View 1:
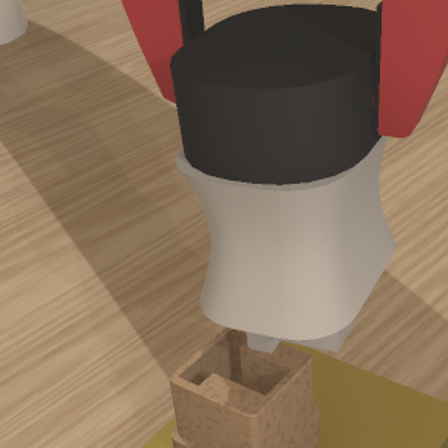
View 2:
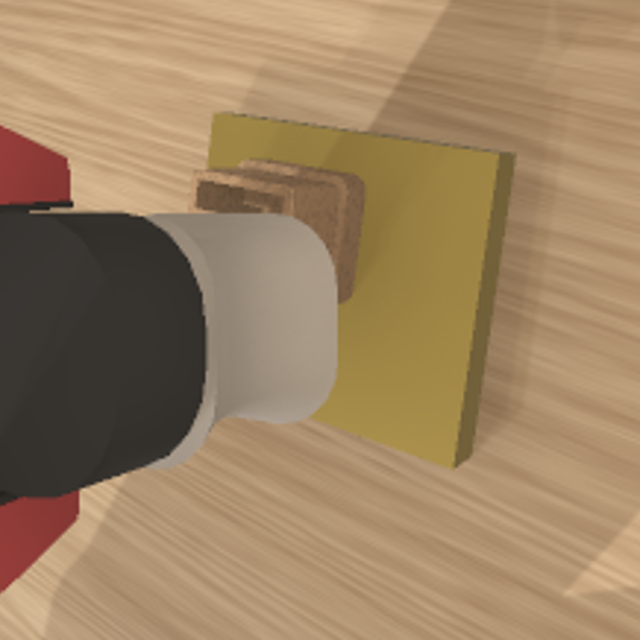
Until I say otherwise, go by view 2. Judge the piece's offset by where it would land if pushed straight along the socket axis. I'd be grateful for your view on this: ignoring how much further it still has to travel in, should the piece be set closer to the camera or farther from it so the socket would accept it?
farther
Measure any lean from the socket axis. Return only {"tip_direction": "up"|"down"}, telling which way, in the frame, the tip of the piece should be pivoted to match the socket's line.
{"tip_direction": "up"}
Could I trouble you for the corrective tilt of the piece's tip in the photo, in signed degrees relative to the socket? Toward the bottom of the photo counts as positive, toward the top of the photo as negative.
-3°
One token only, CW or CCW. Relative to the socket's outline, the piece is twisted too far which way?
CCW
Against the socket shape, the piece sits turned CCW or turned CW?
CCW
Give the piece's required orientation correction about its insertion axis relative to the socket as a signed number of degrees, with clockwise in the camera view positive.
10°
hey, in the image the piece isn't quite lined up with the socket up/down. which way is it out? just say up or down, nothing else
down
